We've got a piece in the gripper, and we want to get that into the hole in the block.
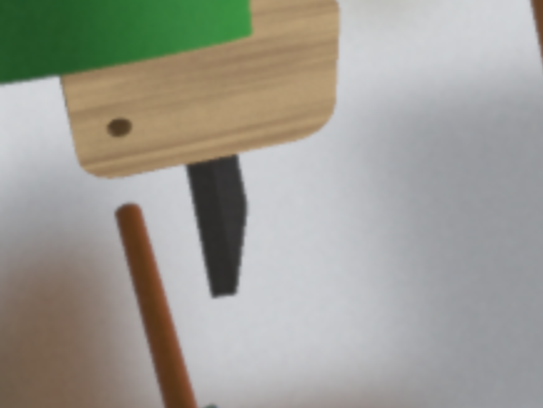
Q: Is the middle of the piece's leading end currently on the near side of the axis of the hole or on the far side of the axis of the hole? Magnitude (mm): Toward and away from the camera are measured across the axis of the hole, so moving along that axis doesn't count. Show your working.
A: Tip at (128, 212), hole at (118, 128)
Gap along the axis ≈ 28.2 mm
Pushed straight in, it lands at (102, 111)
Its miss has a component of 20.8 px to the near side
Scale that way ≈ 3.28 px/mm
Offset = 20.8 / 3.28 = 6.3 mm
=> near side, 6.3 mm
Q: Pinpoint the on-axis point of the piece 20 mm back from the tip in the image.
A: (150, 296)
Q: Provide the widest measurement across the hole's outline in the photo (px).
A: 26 px
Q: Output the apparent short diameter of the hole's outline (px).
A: 18 px
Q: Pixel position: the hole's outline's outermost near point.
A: (116, 119)
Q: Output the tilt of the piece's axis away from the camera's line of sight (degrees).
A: 50°
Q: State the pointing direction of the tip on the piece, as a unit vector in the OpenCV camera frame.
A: [-0.20, -0.60, 0.78]
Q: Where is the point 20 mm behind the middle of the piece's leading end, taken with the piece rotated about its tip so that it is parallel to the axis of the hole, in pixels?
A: (149, 297)
